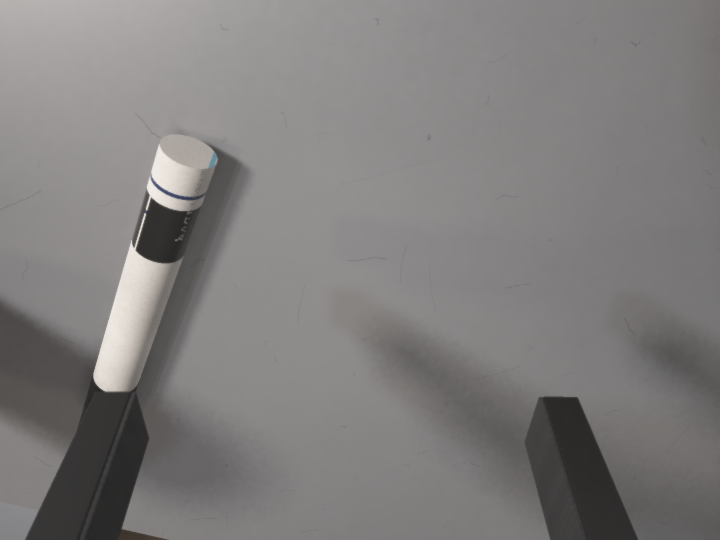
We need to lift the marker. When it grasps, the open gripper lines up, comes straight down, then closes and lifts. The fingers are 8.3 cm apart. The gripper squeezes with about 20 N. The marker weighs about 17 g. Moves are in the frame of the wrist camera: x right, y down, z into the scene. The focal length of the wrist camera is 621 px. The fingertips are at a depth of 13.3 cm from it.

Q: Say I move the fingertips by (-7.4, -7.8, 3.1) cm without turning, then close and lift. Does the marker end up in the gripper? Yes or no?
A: No

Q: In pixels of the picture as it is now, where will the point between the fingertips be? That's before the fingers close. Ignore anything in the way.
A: (63, 95)

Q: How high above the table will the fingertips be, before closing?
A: 0.6 cm
